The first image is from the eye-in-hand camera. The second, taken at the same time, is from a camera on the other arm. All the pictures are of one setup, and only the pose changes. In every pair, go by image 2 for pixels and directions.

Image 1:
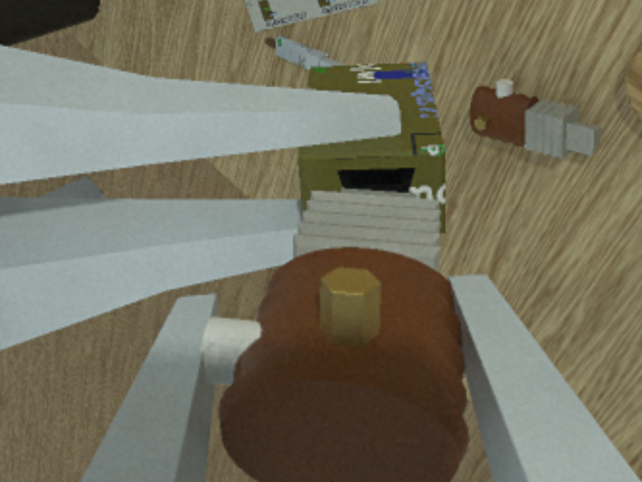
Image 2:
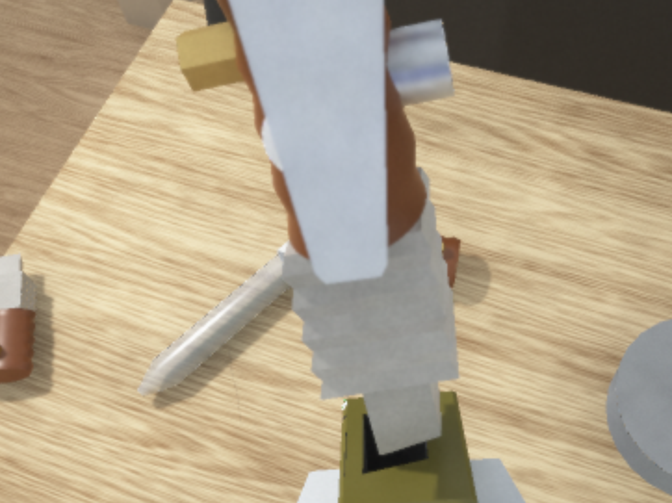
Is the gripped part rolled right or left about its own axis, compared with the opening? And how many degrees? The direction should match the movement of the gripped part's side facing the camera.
4 deg left
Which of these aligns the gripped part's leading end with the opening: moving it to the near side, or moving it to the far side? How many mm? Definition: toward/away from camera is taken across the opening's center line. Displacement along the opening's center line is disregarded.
0.2 mm to the near side

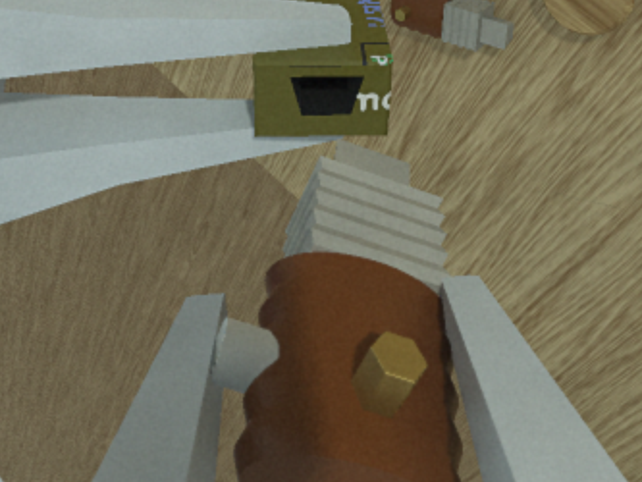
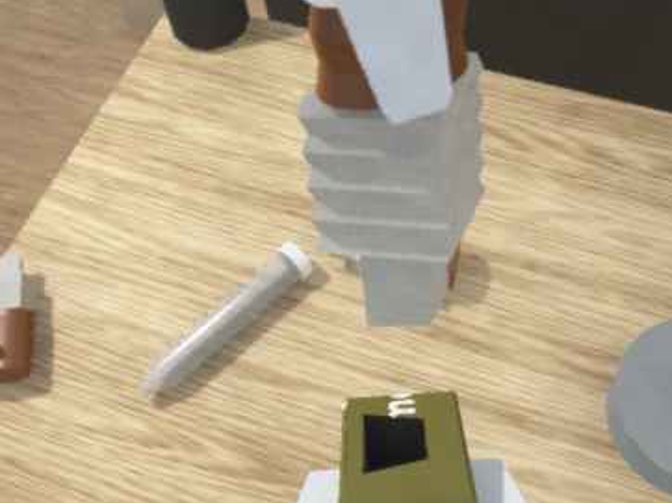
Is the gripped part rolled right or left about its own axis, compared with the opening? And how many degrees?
19 deg left
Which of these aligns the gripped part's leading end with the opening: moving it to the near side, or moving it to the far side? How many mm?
7.5 mm to the near side

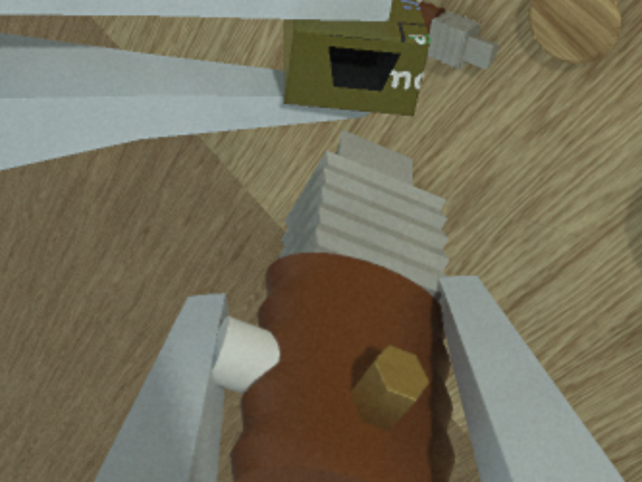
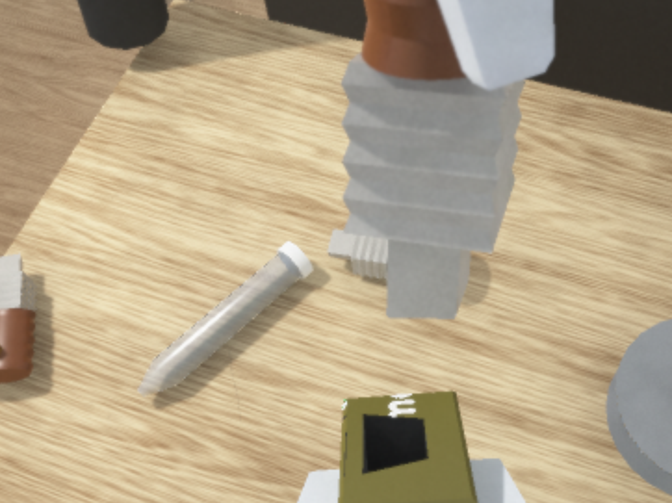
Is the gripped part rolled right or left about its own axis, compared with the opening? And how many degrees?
16 deg left
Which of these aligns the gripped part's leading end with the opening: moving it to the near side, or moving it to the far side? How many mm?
0.4 mm to the near side

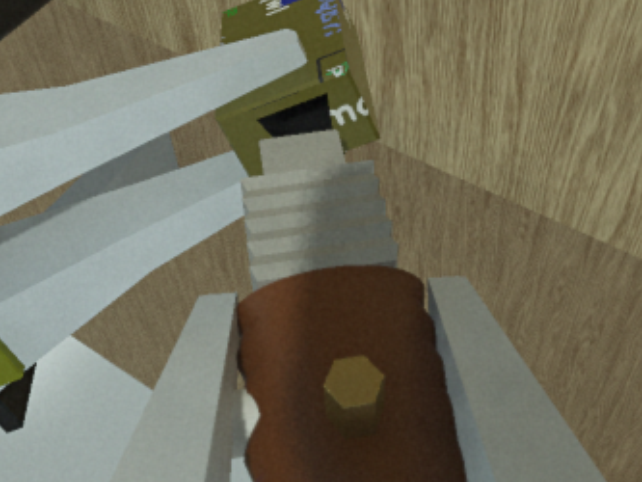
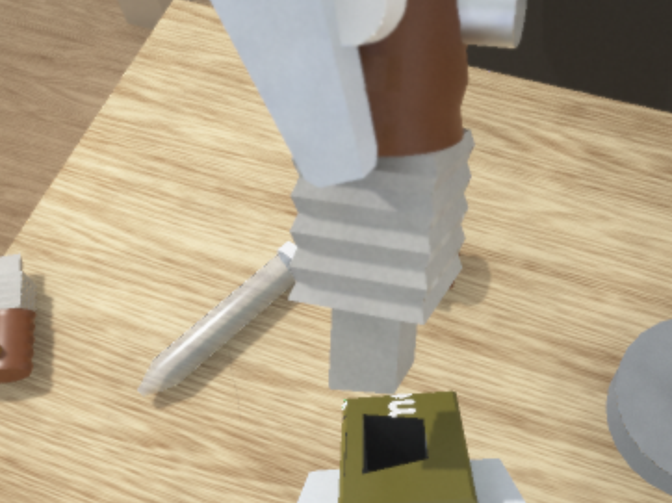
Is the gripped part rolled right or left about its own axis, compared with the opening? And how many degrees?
19 deg left
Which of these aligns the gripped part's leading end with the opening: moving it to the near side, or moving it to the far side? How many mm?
0.1 mm to the near side

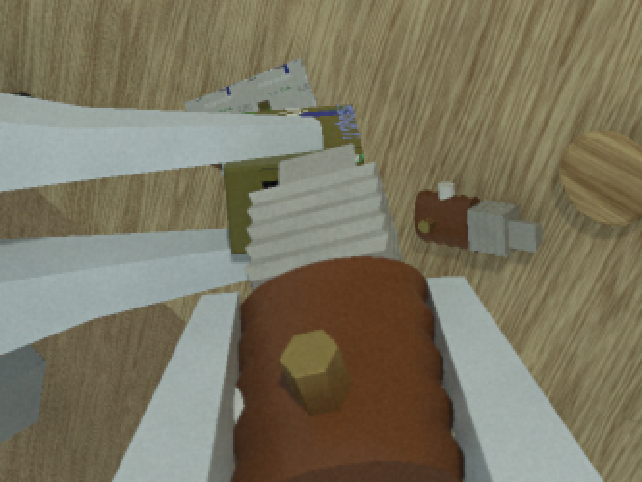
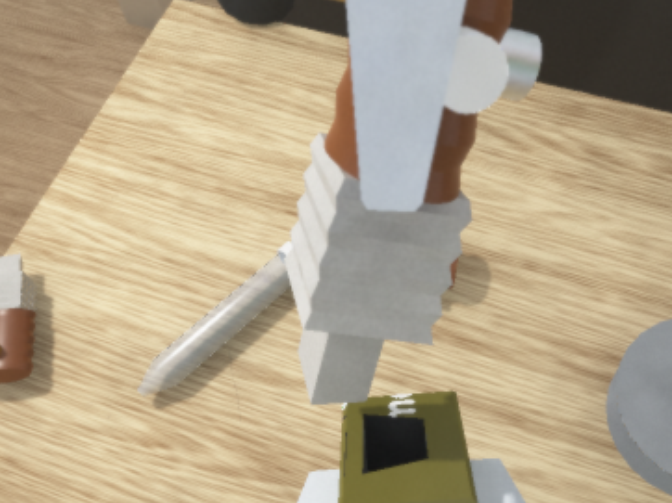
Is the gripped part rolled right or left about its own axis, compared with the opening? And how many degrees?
12 deg right
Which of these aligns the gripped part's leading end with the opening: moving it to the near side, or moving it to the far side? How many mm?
6.1 mm to the near side

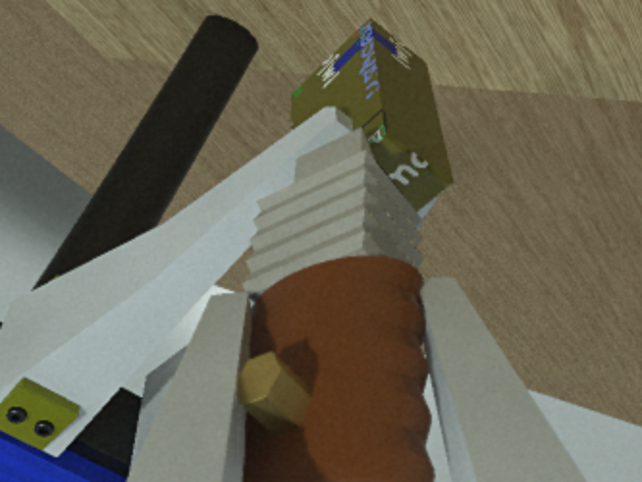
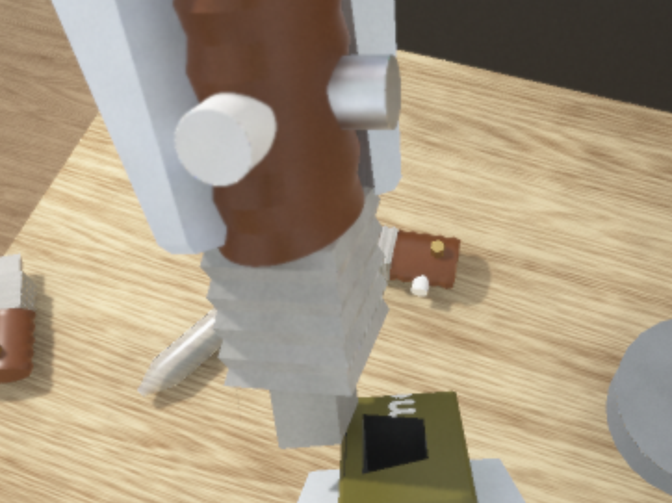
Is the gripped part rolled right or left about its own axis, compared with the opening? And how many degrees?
15 deg left
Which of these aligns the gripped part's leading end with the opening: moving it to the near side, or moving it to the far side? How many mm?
6.0 mm to the near side
